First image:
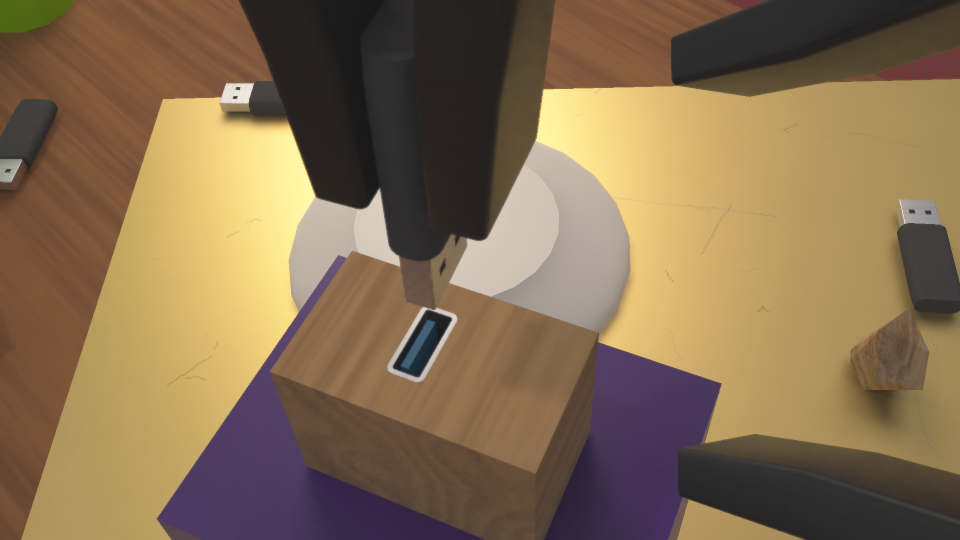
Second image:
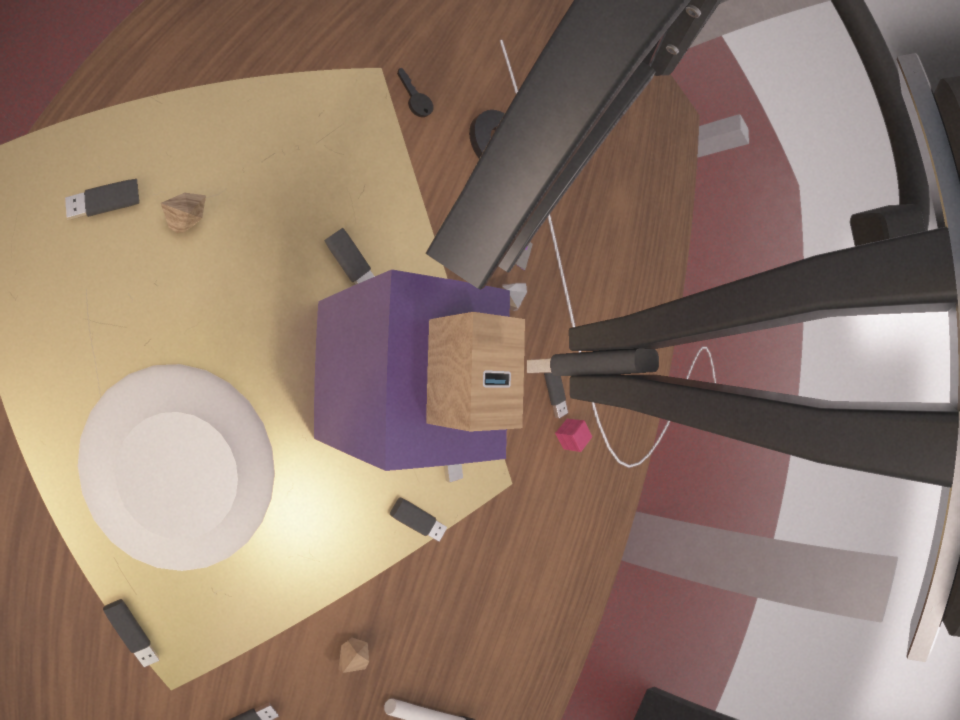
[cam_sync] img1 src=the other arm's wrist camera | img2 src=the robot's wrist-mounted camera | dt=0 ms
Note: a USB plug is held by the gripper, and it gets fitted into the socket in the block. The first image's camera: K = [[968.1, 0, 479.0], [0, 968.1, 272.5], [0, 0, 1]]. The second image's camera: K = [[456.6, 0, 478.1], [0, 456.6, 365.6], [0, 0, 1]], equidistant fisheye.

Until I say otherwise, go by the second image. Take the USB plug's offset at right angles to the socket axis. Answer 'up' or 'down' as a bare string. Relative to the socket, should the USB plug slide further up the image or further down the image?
down

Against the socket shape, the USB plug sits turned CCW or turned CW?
CCW

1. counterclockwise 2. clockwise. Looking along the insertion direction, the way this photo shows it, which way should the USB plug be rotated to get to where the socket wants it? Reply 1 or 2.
2

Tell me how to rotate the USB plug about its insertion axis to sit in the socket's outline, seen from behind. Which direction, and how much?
Clockwise, 3 degrees

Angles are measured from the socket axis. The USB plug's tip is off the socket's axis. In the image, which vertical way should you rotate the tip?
Up

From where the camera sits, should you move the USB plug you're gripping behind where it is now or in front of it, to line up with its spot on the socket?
In front
